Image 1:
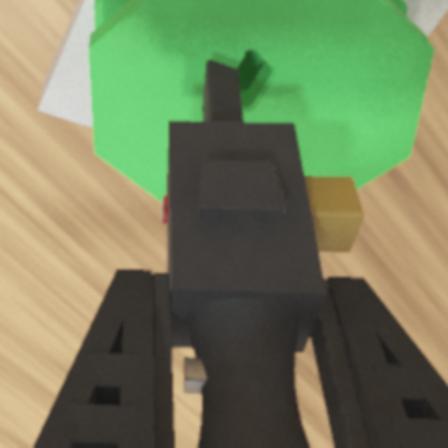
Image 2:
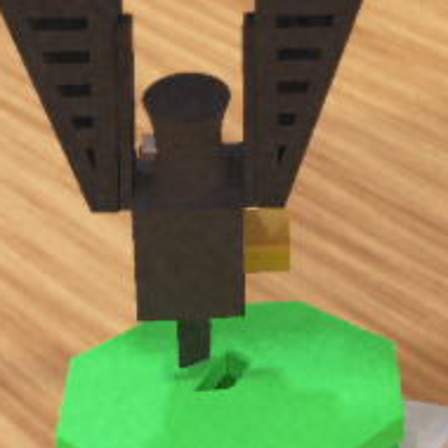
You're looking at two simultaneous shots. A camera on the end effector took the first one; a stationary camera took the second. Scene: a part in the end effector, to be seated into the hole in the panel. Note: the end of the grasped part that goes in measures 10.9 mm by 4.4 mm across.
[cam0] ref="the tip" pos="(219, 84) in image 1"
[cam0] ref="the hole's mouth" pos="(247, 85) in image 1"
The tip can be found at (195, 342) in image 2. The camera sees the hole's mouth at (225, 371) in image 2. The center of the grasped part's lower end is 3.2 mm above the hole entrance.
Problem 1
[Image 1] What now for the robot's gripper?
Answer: Swing the part's tail end 3 degrees right and 13 degrees to the near side, pivoting on its tip. Twist it 22 degrees clockwise, as seen from its tail end. Shift the part 3.7 mm right and 3.6 mm to the far side. Then push it straight in.
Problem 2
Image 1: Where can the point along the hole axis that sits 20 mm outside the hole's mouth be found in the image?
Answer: (268, 196)
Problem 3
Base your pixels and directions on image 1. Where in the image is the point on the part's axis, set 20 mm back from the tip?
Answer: (232, 223)
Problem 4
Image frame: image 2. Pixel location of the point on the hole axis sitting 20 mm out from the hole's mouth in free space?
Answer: (223, 246)
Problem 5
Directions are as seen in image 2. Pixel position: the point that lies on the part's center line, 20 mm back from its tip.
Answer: (191, 236)
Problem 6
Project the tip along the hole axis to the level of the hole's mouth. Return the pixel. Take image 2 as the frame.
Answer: (196, 362)
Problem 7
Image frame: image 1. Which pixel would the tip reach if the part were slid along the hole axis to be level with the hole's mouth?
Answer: (217, 69)
